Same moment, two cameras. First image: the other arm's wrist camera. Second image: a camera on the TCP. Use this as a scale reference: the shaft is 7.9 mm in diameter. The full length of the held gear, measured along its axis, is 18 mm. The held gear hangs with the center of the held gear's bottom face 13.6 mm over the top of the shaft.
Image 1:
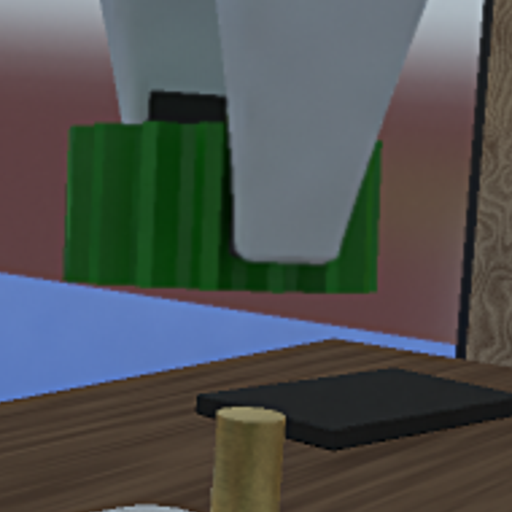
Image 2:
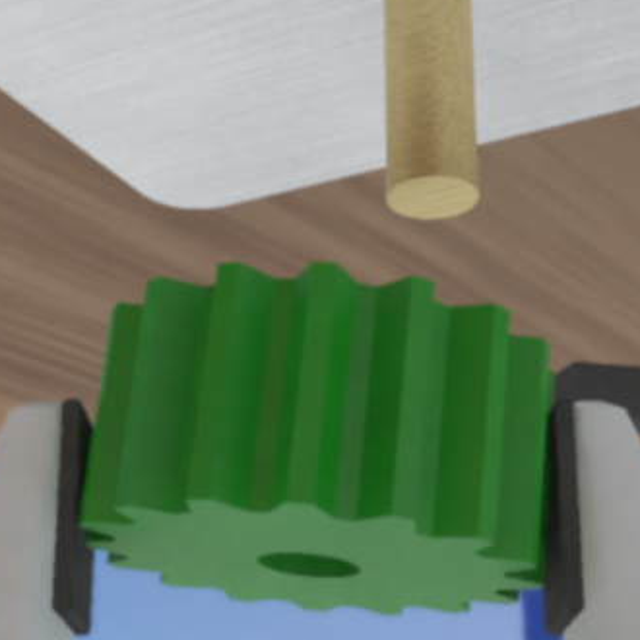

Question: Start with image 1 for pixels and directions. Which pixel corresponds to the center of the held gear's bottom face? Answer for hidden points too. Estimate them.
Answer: x=219, y=286
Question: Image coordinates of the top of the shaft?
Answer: x=251, y=414
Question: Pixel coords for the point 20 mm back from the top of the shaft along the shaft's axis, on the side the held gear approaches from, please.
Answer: x=263, y=241
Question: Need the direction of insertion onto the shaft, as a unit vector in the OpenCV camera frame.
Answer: [-0.07, 0.99, 0.07]
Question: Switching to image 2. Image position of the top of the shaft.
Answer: x=432, y=198
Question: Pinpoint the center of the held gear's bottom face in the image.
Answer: x=330, y=356
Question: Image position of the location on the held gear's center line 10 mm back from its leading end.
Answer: x=318, y=470
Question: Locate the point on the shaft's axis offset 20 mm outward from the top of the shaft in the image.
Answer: x=437, y=421
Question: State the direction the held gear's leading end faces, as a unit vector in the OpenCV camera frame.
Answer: [0.10, -0.95, 0.29]
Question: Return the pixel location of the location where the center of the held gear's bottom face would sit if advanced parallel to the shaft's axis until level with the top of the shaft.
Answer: x=330, y=209
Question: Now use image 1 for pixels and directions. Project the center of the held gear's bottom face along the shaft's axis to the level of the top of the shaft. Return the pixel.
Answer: x=211, y=398
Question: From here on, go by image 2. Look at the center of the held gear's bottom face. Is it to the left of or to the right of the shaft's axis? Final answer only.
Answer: left
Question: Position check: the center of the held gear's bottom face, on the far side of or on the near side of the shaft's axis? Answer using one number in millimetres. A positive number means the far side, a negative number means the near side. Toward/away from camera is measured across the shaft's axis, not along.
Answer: 1.7
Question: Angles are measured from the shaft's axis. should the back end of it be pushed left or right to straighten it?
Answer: right
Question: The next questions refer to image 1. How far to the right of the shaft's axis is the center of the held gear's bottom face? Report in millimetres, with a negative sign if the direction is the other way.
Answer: -4.8
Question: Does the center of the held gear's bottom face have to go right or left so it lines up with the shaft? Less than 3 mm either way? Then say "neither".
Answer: right
